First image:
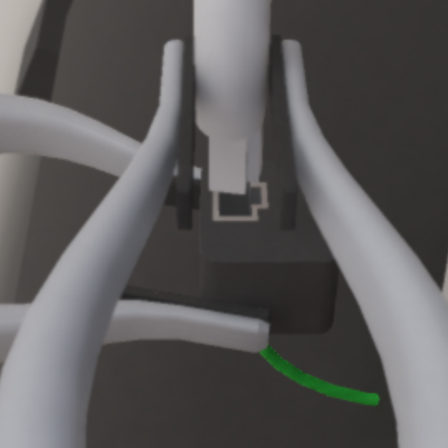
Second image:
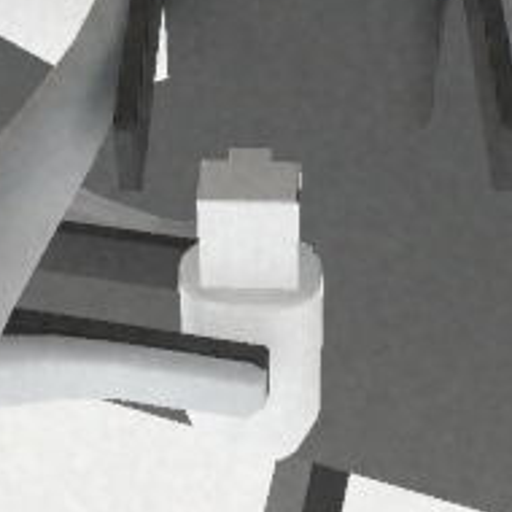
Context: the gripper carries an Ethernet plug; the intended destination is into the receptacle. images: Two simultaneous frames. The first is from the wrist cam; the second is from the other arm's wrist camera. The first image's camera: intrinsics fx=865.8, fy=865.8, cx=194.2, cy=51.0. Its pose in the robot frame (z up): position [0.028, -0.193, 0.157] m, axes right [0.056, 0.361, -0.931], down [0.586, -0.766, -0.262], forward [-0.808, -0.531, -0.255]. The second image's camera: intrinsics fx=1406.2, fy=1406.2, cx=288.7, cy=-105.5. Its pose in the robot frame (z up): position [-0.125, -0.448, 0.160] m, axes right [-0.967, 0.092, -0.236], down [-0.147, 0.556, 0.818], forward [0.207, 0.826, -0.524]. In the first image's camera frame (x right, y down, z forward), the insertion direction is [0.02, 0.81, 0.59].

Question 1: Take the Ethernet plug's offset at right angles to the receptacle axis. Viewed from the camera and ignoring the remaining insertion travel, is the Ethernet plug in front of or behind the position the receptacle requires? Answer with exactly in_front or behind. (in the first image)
in_front
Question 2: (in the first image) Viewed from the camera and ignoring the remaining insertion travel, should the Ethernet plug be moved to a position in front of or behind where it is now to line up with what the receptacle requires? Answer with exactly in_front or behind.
behind
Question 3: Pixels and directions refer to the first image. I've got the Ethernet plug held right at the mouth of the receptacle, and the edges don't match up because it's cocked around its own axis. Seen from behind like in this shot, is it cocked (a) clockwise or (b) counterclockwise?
a
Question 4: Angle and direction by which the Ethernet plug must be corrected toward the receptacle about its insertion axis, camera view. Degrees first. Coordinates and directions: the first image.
9° counterclockwise
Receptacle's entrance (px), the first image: [234, 195]
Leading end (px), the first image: [231, 171]
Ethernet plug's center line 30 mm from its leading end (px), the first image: [232, 42]
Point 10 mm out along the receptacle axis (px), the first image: [235, 160]
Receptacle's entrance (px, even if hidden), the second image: [333, 82]
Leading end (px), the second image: [249, 180]
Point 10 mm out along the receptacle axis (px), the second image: [331, 148]
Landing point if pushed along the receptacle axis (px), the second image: [247, 77]
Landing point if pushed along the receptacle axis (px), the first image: [230, 229]
